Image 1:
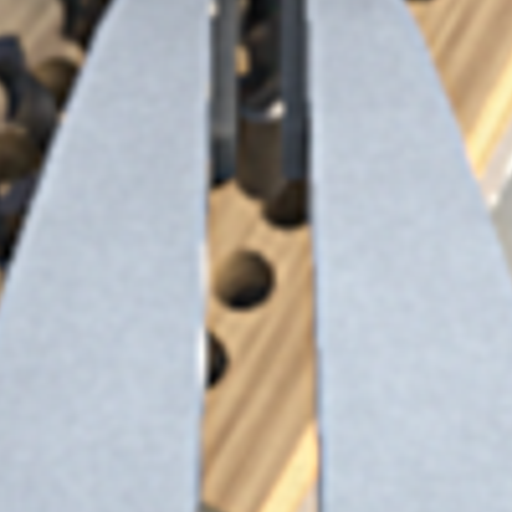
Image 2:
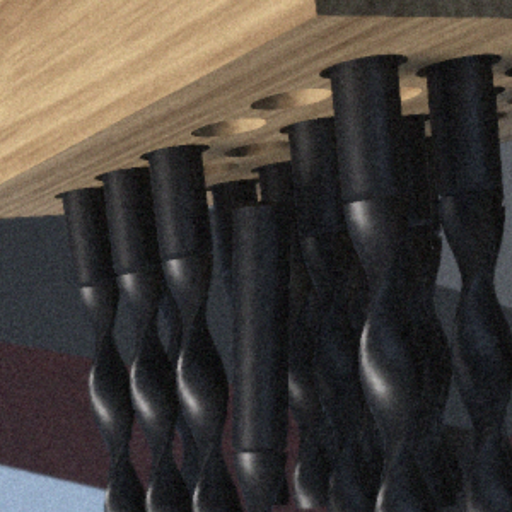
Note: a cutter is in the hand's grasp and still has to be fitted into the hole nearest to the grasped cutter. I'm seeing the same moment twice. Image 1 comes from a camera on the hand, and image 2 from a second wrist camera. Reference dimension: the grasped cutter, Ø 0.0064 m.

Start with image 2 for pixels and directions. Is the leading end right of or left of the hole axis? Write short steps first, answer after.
Leading end at [261, 204], hole at [228, 127]
Gap along the axis ≈ 8.6 mm
Pushed straight in, it lands at [253, 124]
Its miss has a component of 24.9 px right
Scale that way ≈ 9.1 px/mm
Offset = 24.9 / 9.1 = 2.7 mm
Answer: right

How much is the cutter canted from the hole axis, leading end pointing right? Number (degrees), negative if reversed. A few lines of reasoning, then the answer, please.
Leading end at [261, 204]
30 mm back along its center line: [259, 474]
If it were straight, that would be at [290, 472]
The difference has a component of 31.1 px left
At about 8.69 px/mm, that's 31.1 / 8.69 = 3.6 mm
Its tail end leans asin(3.6 / 30) = 7° that way, so its leading end points right
Answer: 7

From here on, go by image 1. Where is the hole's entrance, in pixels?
[289, 200]

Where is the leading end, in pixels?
[259, 179]

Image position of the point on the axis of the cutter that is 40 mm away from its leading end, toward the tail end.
[260, 43]

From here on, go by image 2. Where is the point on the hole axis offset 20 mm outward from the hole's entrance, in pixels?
[249, 312]

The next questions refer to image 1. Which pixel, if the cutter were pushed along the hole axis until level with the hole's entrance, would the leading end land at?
[268, 202]
